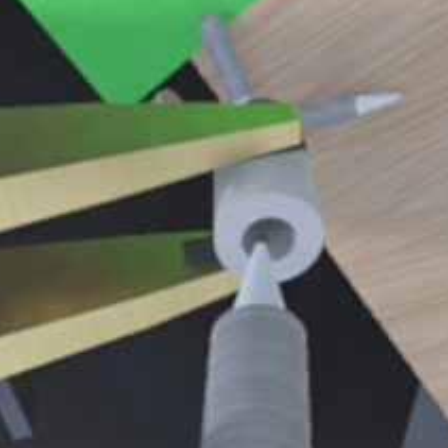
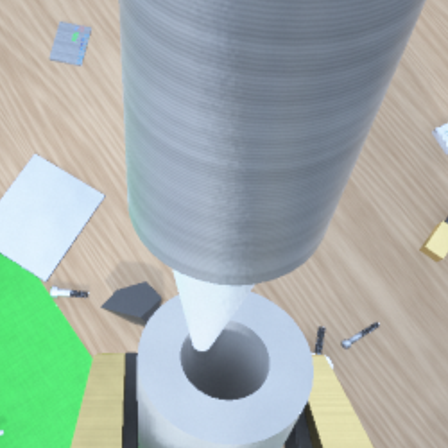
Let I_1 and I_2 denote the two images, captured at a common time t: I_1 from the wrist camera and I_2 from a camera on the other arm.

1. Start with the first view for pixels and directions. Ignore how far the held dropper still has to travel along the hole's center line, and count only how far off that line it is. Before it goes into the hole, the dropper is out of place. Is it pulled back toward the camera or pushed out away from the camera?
Pulled back
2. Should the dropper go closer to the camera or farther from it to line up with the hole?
Farther
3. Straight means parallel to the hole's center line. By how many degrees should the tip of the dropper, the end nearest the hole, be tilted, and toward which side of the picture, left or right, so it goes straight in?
4° to the left
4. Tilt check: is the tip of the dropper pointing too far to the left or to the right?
right
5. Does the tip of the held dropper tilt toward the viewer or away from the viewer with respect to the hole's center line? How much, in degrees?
1 deg away
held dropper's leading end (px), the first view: (260, 247)
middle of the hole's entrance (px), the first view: (268, 240)
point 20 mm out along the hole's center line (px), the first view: (275, 303)
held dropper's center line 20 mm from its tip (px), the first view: (259, 315)
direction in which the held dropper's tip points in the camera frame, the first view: [0.11, -0.70, 0.71]
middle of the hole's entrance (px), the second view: (224, 358)
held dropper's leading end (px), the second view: (201, 342)
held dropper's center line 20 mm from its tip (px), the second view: (219, 243)
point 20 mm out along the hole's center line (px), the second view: (248, 263)
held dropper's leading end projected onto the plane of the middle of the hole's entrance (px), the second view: (197, 370)
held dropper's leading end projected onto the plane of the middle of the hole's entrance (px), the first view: (259, 226)
